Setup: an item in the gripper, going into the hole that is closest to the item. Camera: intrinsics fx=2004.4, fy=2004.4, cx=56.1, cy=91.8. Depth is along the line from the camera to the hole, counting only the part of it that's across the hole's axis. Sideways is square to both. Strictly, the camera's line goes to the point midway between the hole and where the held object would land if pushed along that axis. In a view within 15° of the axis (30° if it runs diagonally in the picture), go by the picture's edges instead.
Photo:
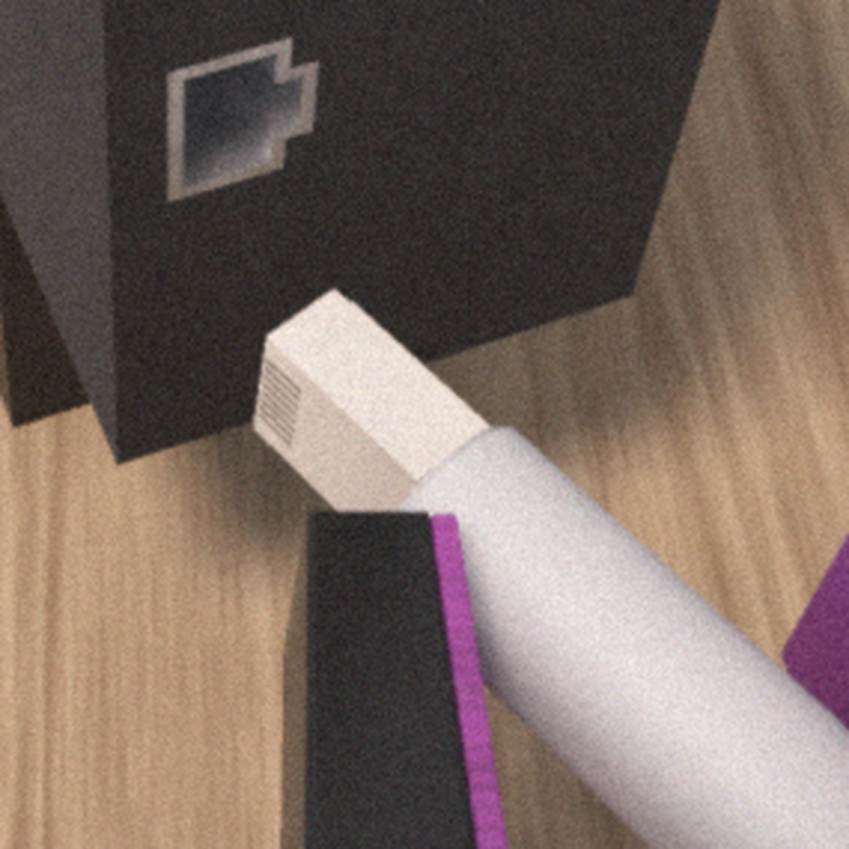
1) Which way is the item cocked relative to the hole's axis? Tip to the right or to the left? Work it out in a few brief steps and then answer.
Tip at (291, 358)
30 mm back along its center line: (610, 659)
If it were straight, that would be at (484, 731)
The difference has a component of 145.6 px to the right
At about 15.71 px/mm, that's 145.6 / 15.71 = 9.3 mm
Its tail end leans asin(9.3 / 30) = 18° that way, so its tip points to the left
=> Left
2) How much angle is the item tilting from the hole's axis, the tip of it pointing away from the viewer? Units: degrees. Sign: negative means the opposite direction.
-8
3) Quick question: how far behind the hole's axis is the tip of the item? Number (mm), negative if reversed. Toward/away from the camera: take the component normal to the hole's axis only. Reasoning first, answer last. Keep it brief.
Tip at (291, 358), hole at (228, 122)
Gap along the axis ≈ 12.2 mm
Pushed straight in, it lands at (226, 232)
Its miss has a component of 97.1 px away from the viewer
Scale that way ≈ 7.78 px/mm
Offset = 97.1 / 7.78 = 12.5 mm
=> +12.5
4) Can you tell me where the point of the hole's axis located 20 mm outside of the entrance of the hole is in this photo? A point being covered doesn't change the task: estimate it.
(346, 339)
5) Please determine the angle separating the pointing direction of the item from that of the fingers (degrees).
39
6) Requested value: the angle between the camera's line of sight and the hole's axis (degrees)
54
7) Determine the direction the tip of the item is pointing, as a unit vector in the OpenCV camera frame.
[-0.63, -0.58, 0.52]
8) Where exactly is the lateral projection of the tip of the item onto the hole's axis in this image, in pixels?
(298, 250)
